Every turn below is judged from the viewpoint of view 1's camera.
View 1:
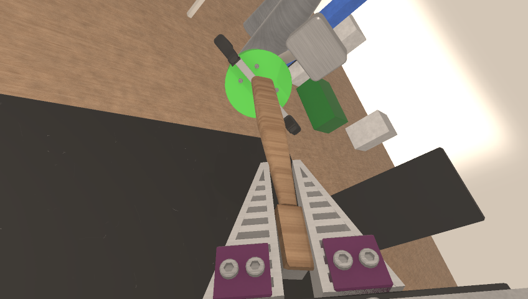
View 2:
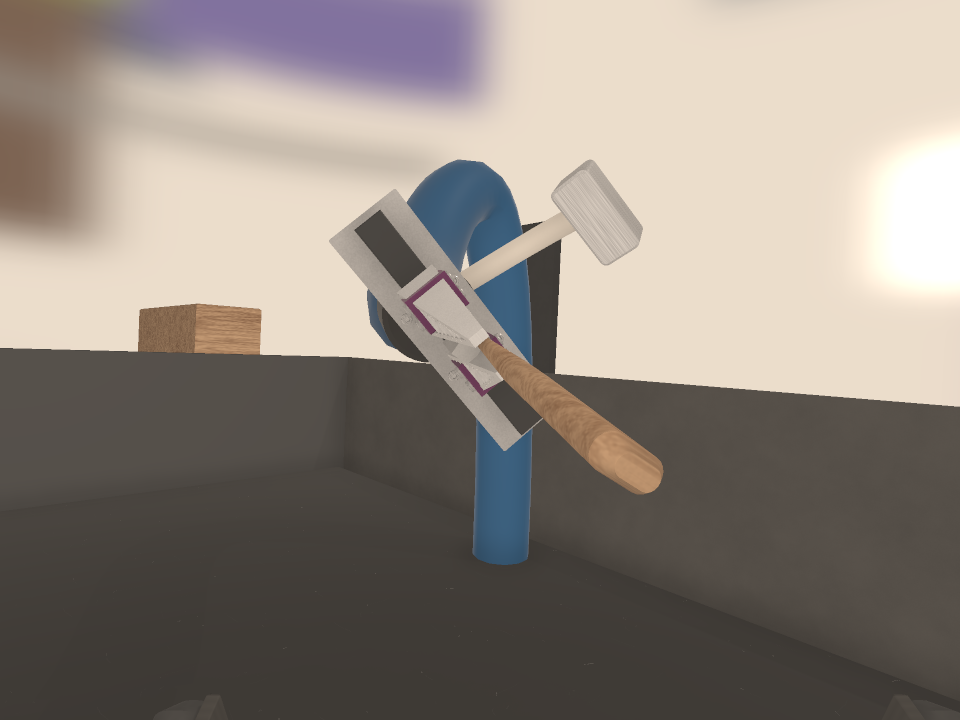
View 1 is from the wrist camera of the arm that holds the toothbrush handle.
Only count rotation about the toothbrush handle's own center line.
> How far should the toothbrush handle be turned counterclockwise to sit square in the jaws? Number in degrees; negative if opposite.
17
